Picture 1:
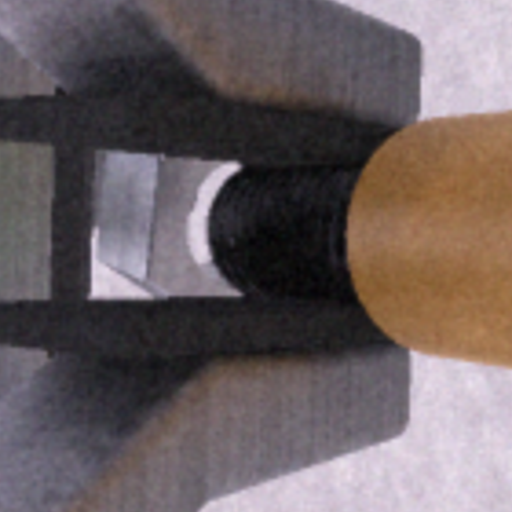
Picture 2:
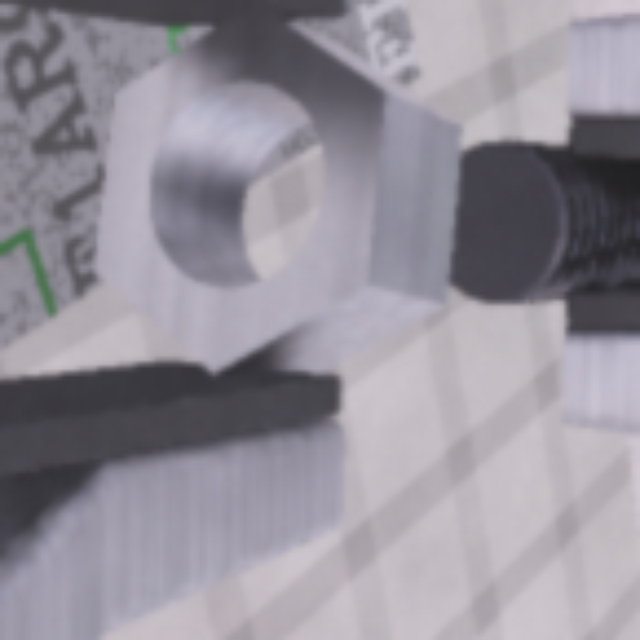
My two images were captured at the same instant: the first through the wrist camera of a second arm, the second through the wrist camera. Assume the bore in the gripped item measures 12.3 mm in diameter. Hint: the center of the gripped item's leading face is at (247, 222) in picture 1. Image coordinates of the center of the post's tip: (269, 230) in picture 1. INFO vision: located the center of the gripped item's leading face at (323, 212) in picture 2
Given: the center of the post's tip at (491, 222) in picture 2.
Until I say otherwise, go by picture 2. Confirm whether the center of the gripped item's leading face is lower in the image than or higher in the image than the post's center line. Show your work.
Leading end at (323, 212), post at (491, 222)
Gap along the axis ≈ 13.3 mm
Pushed straight on, it lands at (434, 212)
Its miss has a component of 10.6 px up in the image
Scale that way ≈ 14.13 px/mm
Offset = 10.6 / 14.13 = 0.8 mm
Answer: Higher
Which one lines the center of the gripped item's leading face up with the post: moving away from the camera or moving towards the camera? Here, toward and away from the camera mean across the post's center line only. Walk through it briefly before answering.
Picture 2: leading end at (323, 212), post at (491, 222)
Picture 1: leading end at (247, 222), post at (269, 230)
Let g be the gap along the axis, d the offset away from picture 2's camera, and s the offset downward in picture 2
s ≈ -0.7 mm
In picture 2 it looks 10.8 mm out along the axis: 0.51 g + 0.86 d + 0.01 s = 10.8
In picture 1 it looks 2.0 mm out along the axis: 0.46 g - 0.89 d + 0.02 s = 2.0
Solving: g = 13.4 mm, d = 4.6 mm
Answer: Towards
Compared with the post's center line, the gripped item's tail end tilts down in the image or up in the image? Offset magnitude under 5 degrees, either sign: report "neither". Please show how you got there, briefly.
Leading end at (323, 212)
10 mm back along its center line: (236, 185)
If it were straight, that would be at (222, 212)
The difference has a component of 27.4 px up in the image
At about 16.96 px/mm, that's 27.4 / 16.96 = 1.6 mm
Its tail end leans asin(1.6 / 10) = 9° that way, so its leading end points down in the image
Answer: Up
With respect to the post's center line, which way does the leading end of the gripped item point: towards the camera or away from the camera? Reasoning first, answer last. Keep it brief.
Leading end at (323, 212)
10 mm back along its center line: (236, 185)
If it were straight, that would be at (222, 212)
The difference has a component of 11.9 px towards the camera
At about 13.15 px/mm, that's 11.9 / 13.15 = 0.9 mm
Its tail end leans asin(0.9 / 10) = 5° that way, so its leading end points away from the camera
Answer: Away
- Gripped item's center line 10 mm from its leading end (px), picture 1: (194, 204)
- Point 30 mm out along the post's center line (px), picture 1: (128, 225)
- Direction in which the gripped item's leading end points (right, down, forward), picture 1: [0.66, 0.20, -0.73]
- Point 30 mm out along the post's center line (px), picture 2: (210, 225)
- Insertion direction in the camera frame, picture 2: [0.53, -0.02, 0.85]
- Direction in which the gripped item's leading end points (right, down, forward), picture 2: [0.44, 0.15, 0.89]
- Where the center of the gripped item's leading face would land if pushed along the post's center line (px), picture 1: (319, 224)
